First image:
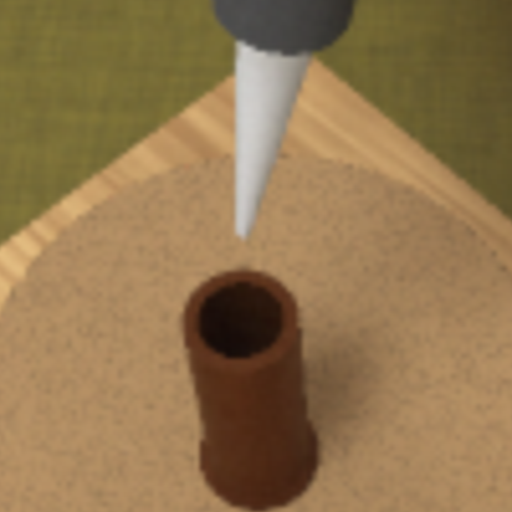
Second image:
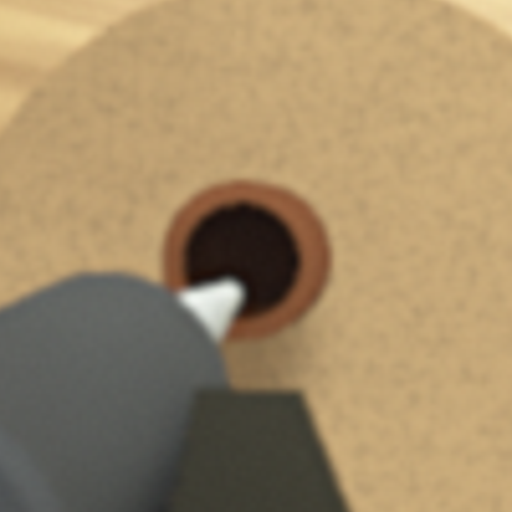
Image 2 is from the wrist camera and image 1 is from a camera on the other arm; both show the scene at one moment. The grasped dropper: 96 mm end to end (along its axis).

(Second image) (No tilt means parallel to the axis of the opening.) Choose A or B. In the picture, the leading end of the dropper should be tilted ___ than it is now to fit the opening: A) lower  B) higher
A
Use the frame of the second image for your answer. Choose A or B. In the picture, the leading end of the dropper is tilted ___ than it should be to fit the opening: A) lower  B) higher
B
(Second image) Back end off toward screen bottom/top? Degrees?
Toward screen bottom, 6°
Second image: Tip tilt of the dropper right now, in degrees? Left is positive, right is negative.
-7°
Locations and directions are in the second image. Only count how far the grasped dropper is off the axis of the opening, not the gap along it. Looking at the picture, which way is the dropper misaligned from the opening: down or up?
Down
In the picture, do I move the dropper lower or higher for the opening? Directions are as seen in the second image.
Move it higher in the picture.
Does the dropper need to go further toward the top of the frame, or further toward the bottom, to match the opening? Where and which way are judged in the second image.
Further toward the top
